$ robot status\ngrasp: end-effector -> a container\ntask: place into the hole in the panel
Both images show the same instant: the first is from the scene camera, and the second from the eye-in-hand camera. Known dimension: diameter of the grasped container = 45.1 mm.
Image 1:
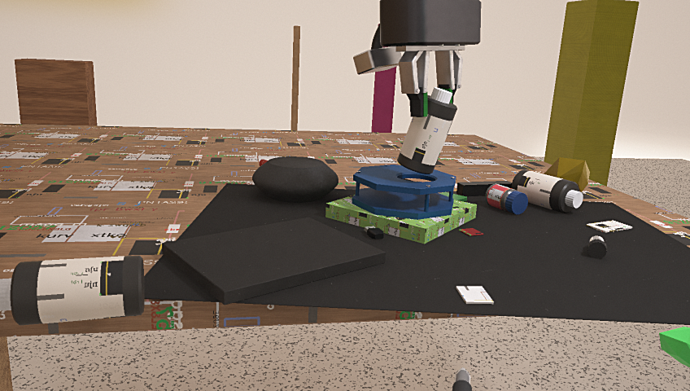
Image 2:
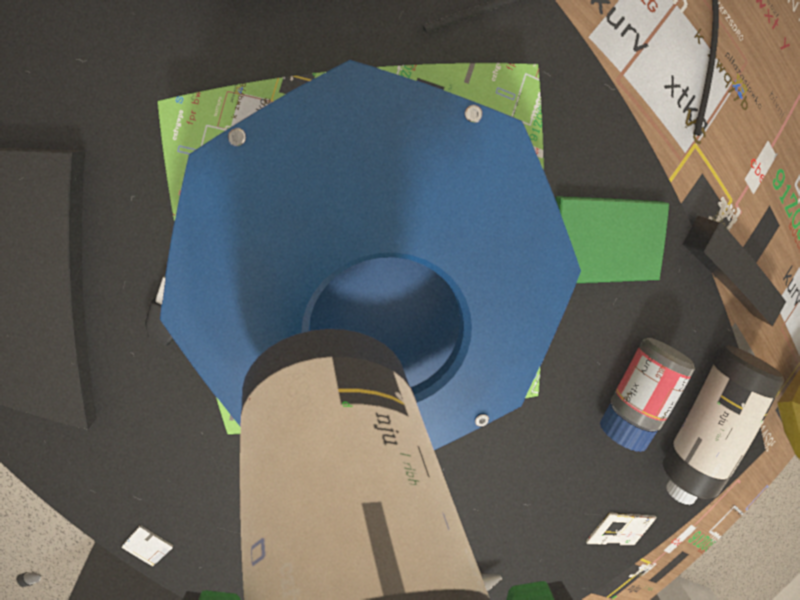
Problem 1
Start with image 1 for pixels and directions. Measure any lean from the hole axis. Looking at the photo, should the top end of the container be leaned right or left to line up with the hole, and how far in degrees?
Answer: Left, 15°

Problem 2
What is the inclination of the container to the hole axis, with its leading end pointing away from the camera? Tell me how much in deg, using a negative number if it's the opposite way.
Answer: 1

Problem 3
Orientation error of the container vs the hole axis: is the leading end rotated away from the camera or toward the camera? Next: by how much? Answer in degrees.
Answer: away, 1 deg

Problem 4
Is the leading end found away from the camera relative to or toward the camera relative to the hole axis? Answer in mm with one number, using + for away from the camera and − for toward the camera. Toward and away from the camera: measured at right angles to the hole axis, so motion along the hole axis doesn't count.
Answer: -20.6

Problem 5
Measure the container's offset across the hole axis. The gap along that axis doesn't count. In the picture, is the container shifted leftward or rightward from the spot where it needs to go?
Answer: It's shifted leftward.
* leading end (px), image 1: (414, 167)
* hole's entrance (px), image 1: (416, 176)
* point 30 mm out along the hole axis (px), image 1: (418, 153)
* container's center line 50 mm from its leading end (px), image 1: (429, 128)
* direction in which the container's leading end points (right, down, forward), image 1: [-0.31, 0.90, 0.30]
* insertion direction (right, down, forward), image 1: [-0.05, 0.97, 0.26]
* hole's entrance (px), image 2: (388, 336)
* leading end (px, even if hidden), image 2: (324, 390)
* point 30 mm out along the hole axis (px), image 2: (399, 387)
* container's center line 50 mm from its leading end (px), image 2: (354, 556)
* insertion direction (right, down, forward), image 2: [-0.11, -0.33, 0.94]
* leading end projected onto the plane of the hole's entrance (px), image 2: (325, 363)
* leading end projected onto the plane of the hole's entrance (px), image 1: (413, 180)
